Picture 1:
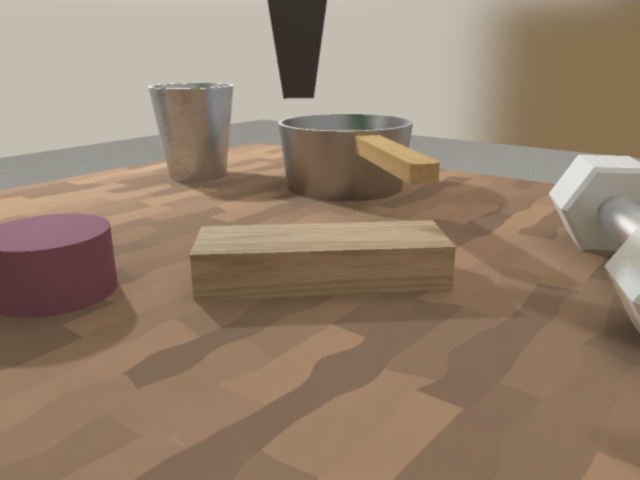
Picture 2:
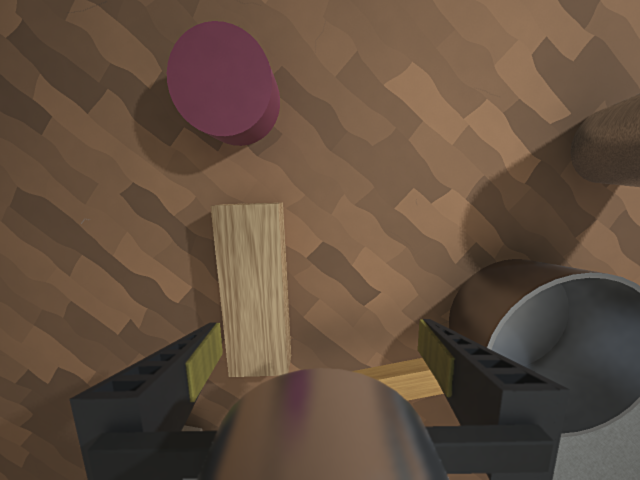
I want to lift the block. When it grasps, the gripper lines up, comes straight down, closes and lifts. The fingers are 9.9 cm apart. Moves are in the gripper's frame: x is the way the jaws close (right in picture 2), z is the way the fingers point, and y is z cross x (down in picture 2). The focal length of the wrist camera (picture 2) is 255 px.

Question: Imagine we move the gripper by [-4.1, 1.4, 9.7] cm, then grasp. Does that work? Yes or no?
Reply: Yes

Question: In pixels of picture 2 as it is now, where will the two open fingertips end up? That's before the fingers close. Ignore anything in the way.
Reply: [217, 291] and [329, 289]
